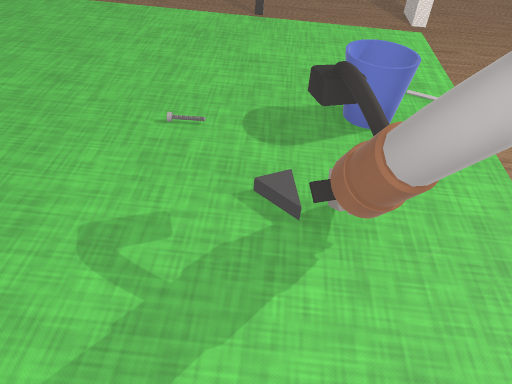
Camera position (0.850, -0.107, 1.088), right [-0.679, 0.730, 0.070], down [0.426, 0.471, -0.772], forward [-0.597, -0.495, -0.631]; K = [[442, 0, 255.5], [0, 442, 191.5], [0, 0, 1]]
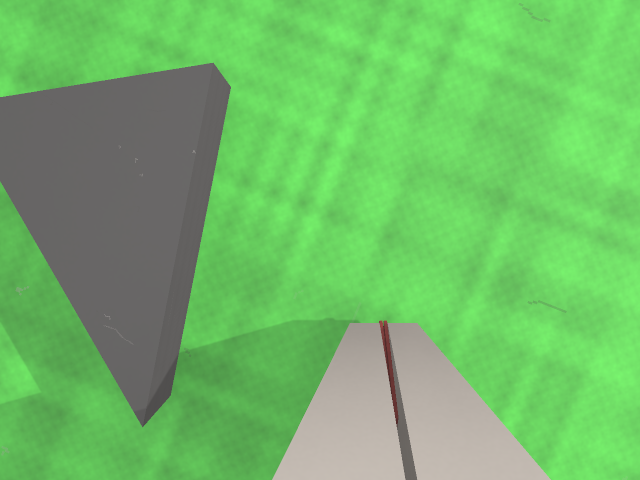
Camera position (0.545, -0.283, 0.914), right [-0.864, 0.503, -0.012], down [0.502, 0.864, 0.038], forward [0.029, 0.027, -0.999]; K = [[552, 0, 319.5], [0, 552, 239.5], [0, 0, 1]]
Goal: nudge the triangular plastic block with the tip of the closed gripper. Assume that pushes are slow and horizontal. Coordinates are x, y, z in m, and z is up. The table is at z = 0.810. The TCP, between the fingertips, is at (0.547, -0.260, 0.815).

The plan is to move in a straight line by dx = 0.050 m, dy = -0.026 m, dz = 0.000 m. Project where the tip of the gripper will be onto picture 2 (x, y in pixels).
(73, 345)

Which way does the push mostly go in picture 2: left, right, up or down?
left

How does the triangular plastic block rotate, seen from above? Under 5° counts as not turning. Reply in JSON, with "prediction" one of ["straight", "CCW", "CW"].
{"prediction": "CW"}
